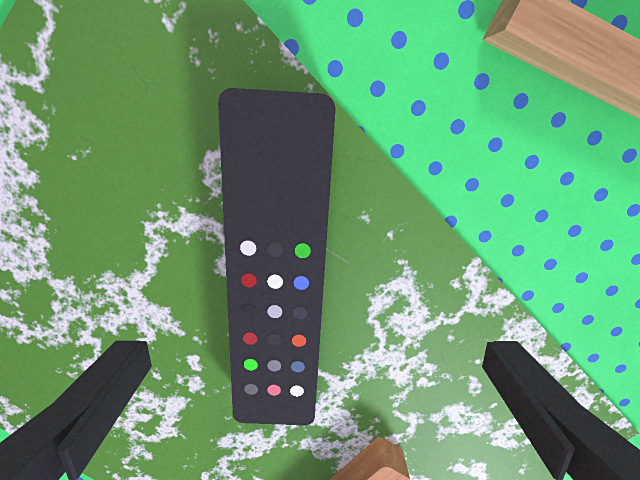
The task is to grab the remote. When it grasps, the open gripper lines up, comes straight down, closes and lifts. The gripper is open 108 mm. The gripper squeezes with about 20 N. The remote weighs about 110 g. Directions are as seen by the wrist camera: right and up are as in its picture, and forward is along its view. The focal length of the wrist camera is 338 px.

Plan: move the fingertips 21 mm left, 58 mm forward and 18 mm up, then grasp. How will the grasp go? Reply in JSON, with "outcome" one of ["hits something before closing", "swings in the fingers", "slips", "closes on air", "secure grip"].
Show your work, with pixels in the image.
Open fingertips: [167, 277] and [385, 278]
Their height above the table: 6 mm
Way in: clear.
The fingers overlap it by 12 mm from their tips.
Width at the pads: 44 mm
Once gripped, the pads press on it head-on.
Weight: about 110 g
Center of mass: [277, 280], 1 mm horizontally from the middle of where it's gripped
The pads can hold that.
Answer: {"outcome": "secure grip"}
